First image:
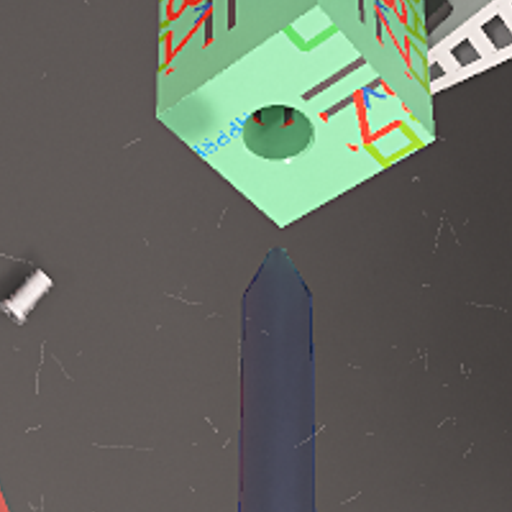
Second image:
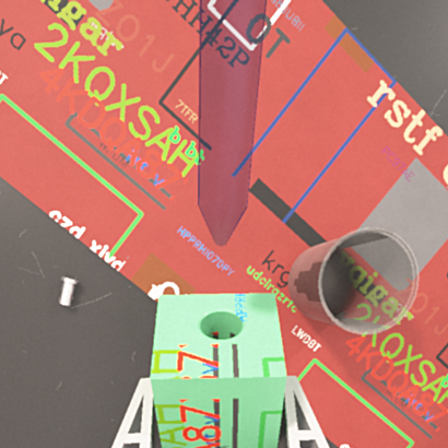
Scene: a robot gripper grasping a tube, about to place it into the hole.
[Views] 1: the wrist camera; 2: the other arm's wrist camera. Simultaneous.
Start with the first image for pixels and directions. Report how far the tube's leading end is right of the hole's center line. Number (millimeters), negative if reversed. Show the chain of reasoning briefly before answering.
Leading end at [277, 253], hole at [276, 135]
Gap along the axis ≈ 19.7 mm
Pushed straight in, it lands at [275, 136]
Its miss has a component of 1.4 px left
Scale that way ≈ 7.41 px/mm
Offset = 1.4 / 7.41 = 0.2 mm
So: -0.2
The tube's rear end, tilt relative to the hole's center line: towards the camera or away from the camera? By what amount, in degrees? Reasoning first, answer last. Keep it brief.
If it were straight, the tube would be seen about 49° from end-on
It's seen about 46° from end-on
Its rear end leans 49 - 46 = 3° towards the camera, so its leading end points away from the camera
So: Towards, 3 deg
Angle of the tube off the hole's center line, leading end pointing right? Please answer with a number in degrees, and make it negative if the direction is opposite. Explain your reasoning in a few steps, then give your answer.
Leading end at [277, 253]
30 mm back along its center line: [277, 447]
If it were straight, that would be at [280, 455]
The difference has a component of 3.3 px left
At about 8.47 px/mm, that's 3.3 / 8.47 = 0.4 mm
Its rear end leans asin(0.4 / 30) = 1° that way, so its leading end points right
So: 1
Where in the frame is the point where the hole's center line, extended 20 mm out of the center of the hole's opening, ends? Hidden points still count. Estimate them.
[278, 254]
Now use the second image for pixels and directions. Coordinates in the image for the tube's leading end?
[220, 242]
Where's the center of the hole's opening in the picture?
[221, 323]
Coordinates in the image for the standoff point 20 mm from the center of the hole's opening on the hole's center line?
[220, 242]
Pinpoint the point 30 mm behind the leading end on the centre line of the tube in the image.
[230, 57]
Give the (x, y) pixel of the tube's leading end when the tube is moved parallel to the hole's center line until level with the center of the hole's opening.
[221, 322]
